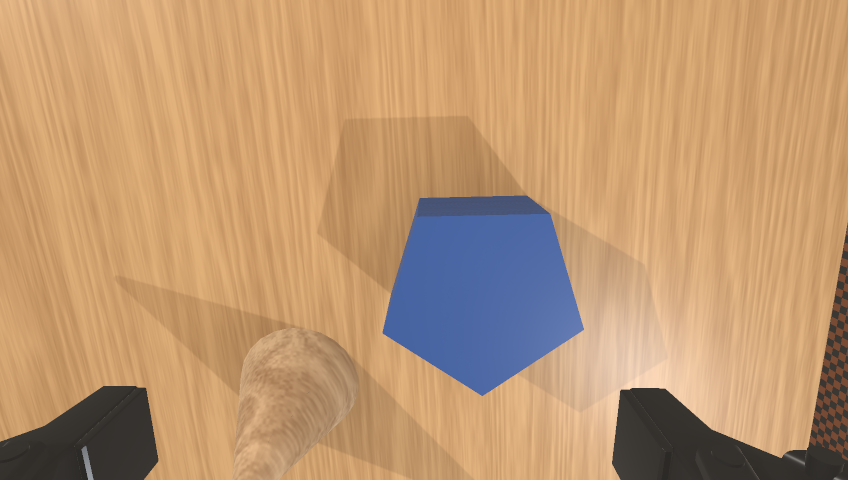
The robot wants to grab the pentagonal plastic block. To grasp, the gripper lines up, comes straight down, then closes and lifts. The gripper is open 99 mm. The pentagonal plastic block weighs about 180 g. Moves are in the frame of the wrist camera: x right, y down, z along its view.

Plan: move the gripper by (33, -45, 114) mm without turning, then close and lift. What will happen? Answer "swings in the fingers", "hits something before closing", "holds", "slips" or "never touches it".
holds

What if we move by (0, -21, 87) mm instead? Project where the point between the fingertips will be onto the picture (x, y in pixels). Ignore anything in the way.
(402, 286)

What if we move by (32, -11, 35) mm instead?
(502, 337)
